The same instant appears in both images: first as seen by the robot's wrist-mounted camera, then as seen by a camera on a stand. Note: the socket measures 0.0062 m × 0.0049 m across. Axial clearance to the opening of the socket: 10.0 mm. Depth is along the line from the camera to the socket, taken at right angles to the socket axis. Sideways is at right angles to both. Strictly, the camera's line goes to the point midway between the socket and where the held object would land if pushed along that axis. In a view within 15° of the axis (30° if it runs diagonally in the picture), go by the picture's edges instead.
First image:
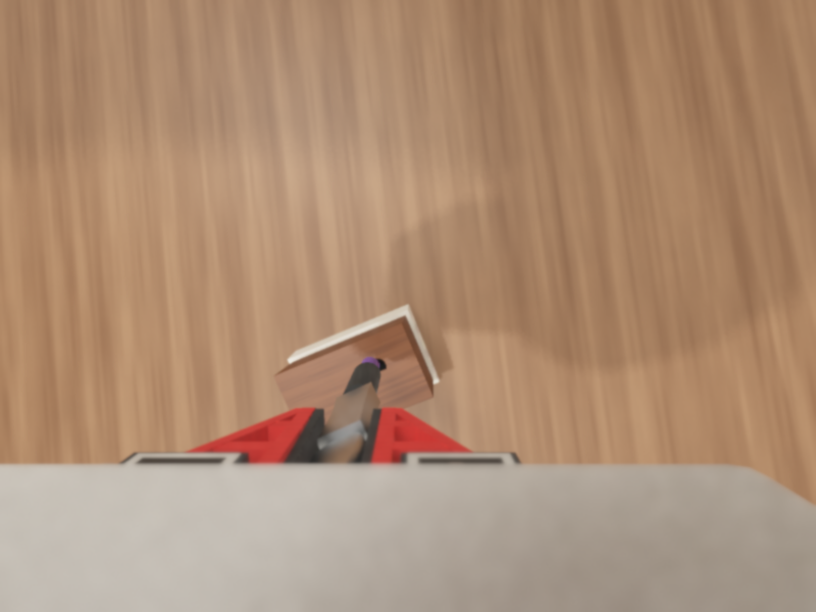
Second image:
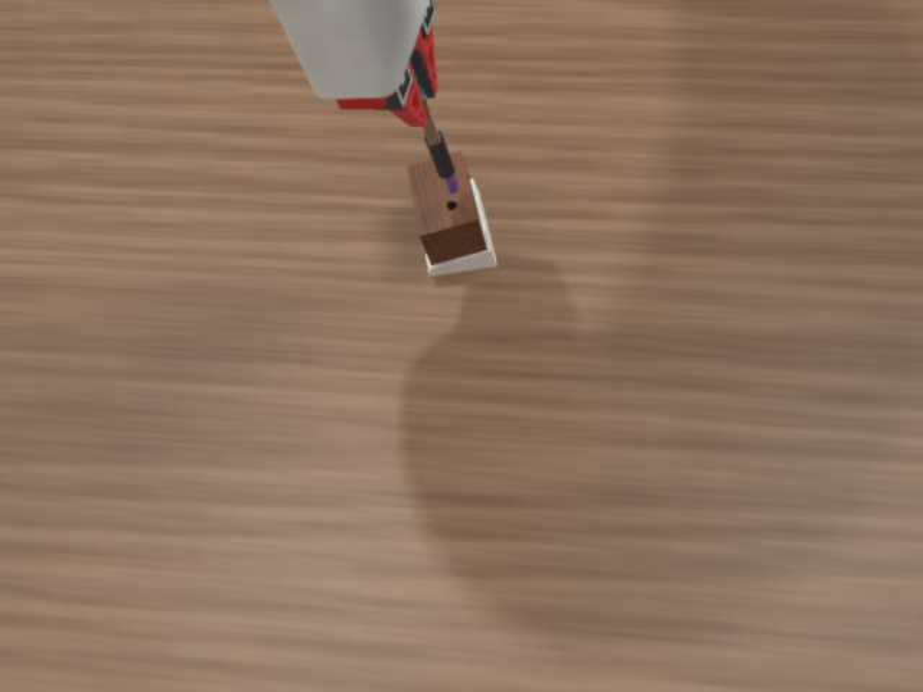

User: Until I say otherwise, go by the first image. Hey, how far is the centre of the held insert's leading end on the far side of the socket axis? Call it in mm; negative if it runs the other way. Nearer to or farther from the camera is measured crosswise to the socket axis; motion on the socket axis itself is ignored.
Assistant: -2.2
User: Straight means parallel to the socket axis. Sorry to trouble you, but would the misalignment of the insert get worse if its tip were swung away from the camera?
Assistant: Yes
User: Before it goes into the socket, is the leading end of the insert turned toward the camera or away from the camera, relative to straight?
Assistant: away
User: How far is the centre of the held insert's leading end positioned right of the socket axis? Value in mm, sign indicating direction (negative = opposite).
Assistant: -2.5
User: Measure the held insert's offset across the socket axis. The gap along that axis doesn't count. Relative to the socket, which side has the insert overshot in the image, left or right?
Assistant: Left
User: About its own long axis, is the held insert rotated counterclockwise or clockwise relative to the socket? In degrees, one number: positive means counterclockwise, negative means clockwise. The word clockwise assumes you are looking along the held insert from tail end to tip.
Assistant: 1
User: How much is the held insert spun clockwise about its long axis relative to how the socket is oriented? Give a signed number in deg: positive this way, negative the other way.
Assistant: -1
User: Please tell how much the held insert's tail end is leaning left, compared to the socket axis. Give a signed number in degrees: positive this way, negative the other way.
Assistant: -3
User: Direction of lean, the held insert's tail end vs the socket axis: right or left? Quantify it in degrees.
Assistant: Right, 3°
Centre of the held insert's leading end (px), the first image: (370, 365)
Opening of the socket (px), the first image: (377, 366)
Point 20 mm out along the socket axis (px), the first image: (369, 383)
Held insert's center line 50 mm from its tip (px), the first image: (350, 424)
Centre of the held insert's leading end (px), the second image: (452, 189)
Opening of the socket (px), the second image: (450, 205)
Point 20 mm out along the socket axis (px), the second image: (440, 175)
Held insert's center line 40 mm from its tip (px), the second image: (429, 127)
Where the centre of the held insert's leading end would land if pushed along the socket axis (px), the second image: (457, 204)
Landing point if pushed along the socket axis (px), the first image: (374, 358)
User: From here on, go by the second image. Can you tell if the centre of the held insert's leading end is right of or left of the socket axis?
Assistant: Right
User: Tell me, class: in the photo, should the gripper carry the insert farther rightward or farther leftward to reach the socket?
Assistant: It should carry it farther leftward.
